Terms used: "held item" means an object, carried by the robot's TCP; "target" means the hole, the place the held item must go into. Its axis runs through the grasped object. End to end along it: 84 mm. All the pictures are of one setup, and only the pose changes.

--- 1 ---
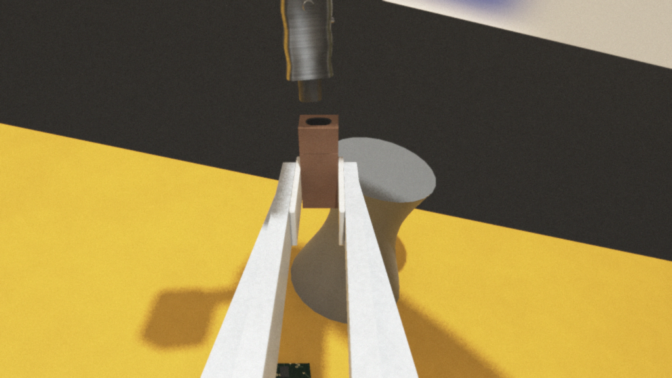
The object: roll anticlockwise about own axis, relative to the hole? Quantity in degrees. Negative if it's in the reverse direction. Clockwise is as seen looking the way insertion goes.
10
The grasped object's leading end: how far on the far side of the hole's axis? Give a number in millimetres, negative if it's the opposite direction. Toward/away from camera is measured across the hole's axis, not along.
-3.8
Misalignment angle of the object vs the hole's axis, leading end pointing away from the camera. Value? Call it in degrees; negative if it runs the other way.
5
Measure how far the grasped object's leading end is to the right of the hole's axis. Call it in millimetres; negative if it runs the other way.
-1.7
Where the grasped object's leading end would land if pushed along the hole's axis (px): (311, 129)
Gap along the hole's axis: 7.6 mm

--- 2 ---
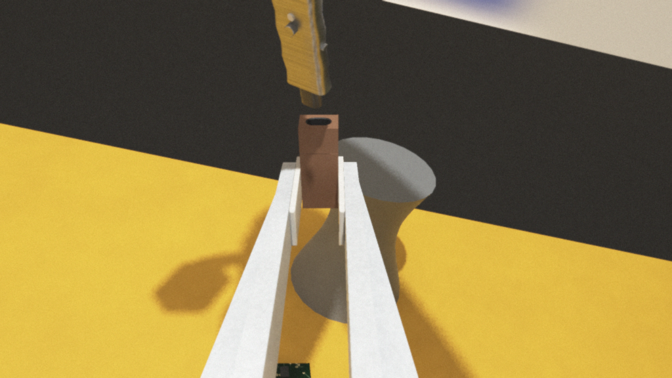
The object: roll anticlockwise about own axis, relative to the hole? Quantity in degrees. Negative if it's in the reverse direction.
-32
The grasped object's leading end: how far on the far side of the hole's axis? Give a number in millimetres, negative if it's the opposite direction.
-2.7
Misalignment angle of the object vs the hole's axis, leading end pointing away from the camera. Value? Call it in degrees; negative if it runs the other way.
20
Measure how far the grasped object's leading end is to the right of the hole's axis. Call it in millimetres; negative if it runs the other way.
-1.4
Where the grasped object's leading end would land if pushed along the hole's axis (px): (313, 126)
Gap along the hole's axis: 6.2 mm

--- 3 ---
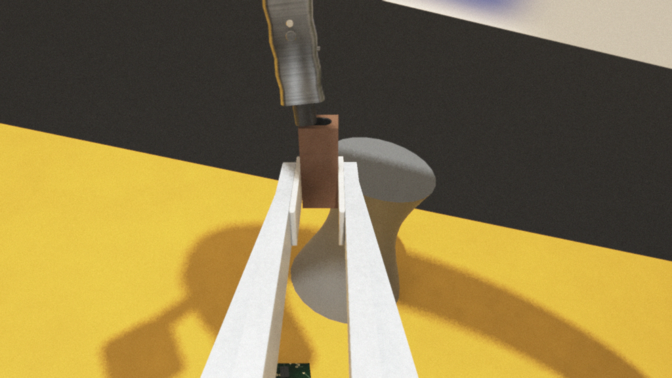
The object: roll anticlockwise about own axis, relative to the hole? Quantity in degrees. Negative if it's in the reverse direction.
1
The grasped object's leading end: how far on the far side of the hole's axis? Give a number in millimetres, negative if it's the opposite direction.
-1.5
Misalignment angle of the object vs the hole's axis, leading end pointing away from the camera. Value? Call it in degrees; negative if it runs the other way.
0
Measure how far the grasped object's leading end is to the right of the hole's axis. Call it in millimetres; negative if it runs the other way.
-3.0
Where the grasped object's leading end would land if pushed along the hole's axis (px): (306, 124)
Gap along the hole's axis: 0.4 mm

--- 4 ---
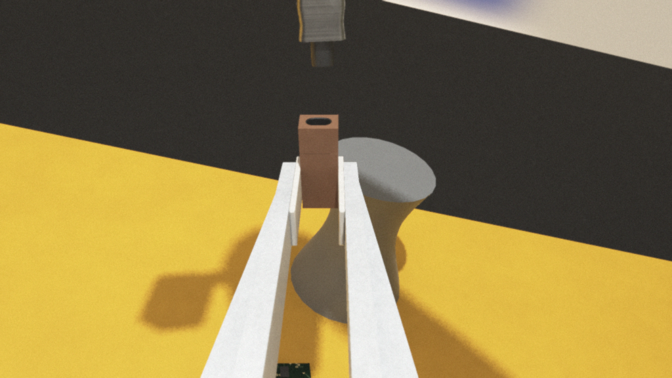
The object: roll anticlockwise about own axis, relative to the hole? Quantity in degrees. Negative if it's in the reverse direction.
5
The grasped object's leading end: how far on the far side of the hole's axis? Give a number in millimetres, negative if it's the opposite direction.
1.5
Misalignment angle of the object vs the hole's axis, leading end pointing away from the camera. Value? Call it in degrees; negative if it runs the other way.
0
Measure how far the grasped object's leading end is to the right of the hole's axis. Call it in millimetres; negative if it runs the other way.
1.3
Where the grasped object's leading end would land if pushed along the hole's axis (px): (324, 118)
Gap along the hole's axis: 13.6 mm

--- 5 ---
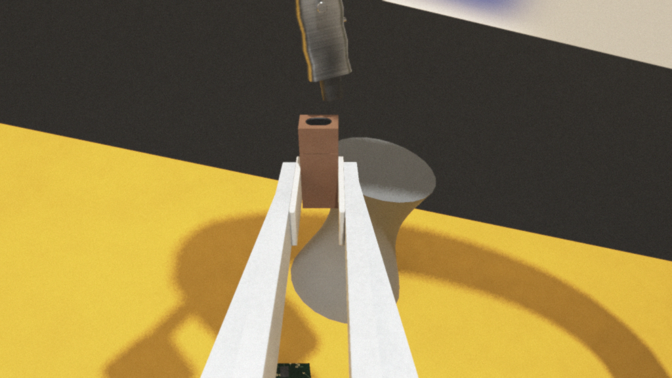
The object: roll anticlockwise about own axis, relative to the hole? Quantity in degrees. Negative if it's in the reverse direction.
15
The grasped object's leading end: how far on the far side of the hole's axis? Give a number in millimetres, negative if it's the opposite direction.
2.3
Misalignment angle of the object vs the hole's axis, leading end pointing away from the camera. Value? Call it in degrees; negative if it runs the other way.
0
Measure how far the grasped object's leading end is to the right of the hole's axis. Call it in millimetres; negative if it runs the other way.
3.7
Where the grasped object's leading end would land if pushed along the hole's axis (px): (333, 117)
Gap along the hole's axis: 5.1 mm

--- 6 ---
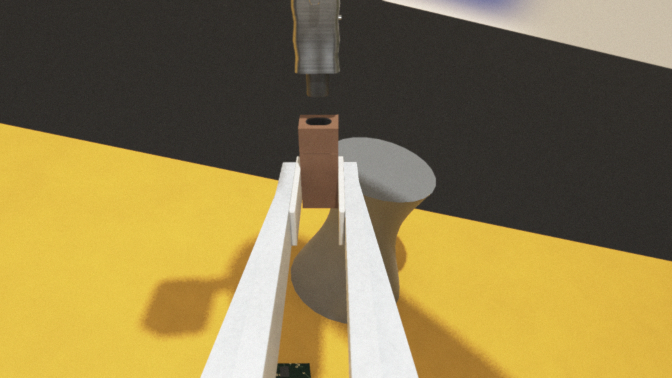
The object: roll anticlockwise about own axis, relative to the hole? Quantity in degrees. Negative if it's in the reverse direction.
0
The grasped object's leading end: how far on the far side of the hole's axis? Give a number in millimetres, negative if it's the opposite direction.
0.0
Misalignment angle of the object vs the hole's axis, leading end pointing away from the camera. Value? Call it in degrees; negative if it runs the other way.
0
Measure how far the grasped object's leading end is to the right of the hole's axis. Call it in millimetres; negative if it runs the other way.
0.0
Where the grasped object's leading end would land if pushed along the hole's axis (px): (318, 121)
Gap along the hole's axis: 7.0 mm

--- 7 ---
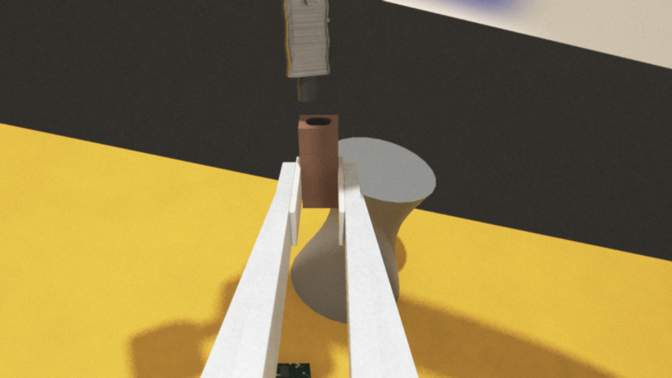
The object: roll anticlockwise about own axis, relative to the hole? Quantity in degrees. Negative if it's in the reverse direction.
24
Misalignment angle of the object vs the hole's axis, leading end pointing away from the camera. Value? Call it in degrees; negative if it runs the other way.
-12
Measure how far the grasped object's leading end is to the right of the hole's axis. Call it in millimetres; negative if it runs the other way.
-2.1
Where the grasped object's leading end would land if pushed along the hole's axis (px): (310, 121)
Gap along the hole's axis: 5.6 mm
